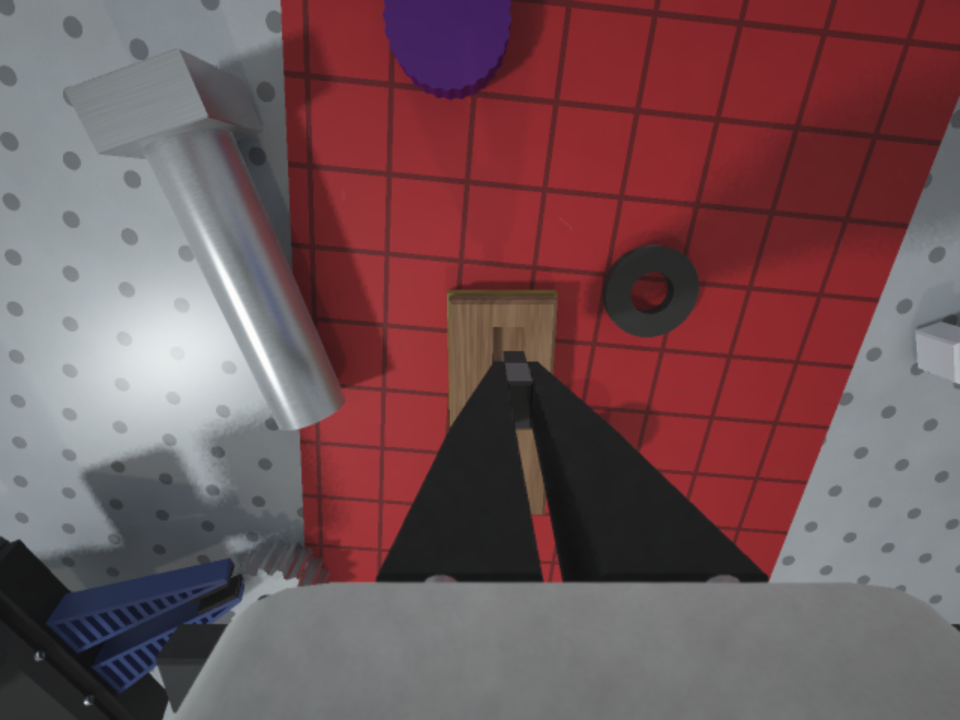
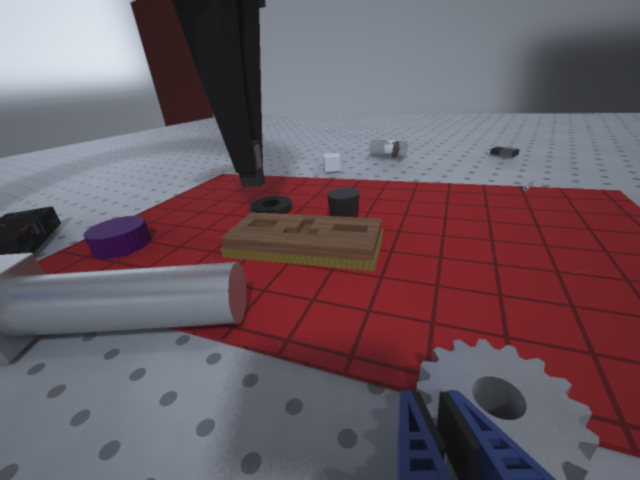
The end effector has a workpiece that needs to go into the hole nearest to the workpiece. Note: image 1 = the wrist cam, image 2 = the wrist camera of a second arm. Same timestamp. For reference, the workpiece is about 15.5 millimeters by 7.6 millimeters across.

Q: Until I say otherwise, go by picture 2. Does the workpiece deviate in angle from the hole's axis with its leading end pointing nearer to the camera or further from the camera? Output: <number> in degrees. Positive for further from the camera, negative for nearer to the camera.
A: 0
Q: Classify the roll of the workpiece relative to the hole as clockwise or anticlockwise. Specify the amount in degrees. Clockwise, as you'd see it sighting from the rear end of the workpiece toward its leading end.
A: 0°
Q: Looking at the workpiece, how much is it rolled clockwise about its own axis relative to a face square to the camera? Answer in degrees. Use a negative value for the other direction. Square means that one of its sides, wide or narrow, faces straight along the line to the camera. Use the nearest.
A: 30
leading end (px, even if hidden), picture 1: (513, 370)
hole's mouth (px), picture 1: (508, 350)
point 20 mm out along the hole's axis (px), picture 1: (510, 366)
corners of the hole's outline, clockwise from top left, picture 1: (492, 326), (524, 326), (522, 373), (492, 373)
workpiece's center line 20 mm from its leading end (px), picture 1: (517, 392)
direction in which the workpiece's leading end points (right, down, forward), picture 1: [0.00, -0.34, 0.94]
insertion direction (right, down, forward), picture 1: [0.00, -0.34, 0.94]
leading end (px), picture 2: (253, 185)
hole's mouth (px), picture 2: (263, 223)
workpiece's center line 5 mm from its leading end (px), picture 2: (252, 178)
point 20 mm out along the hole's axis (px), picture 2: (258, 198)
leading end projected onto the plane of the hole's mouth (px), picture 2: (260, 223)
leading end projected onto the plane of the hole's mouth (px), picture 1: (508, 345)
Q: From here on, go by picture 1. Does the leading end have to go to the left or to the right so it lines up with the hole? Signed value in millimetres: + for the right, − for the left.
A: -0.5
